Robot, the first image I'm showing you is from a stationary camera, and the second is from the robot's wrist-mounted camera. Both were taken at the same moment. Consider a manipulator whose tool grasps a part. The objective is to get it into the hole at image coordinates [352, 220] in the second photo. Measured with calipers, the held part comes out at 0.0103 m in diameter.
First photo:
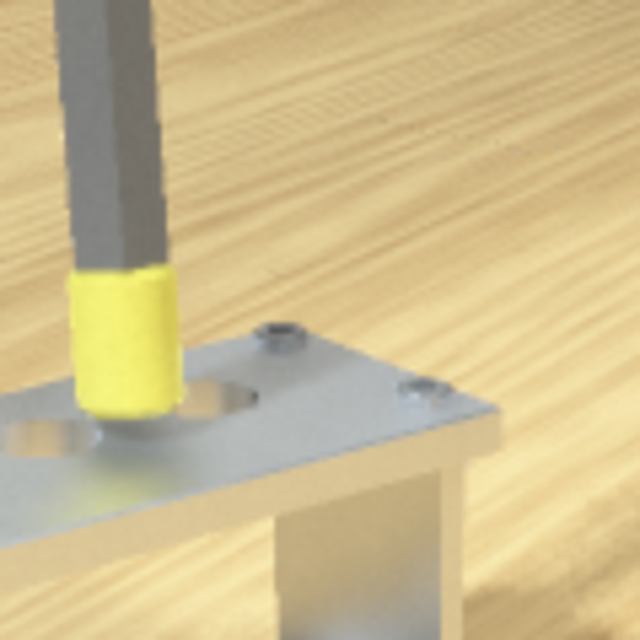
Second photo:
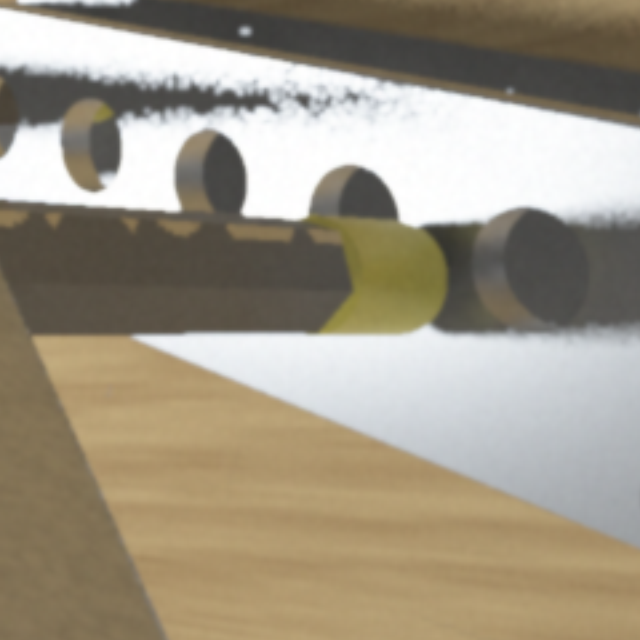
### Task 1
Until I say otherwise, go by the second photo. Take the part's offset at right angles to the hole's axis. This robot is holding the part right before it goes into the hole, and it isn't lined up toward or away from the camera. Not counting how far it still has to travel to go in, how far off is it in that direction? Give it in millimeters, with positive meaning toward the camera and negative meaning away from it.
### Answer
+6 mm
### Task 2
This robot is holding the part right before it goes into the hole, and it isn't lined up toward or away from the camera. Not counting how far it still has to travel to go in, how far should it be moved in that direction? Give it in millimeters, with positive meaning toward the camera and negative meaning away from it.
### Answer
-6 mm
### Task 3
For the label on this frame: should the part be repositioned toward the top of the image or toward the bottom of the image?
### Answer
Top
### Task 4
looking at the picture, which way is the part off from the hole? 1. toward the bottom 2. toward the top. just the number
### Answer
1
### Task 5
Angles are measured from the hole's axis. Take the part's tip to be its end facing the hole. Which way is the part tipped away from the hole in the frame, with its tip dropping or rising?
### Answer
dropping
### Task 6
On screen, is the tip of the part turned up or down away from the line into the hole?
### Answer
down
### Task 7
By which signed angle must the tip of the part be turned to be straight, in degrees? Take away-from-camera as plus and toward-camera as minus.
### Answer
-4°
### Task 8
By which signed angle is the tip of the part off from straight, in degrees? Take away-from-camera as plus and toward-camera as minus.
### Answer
+4°
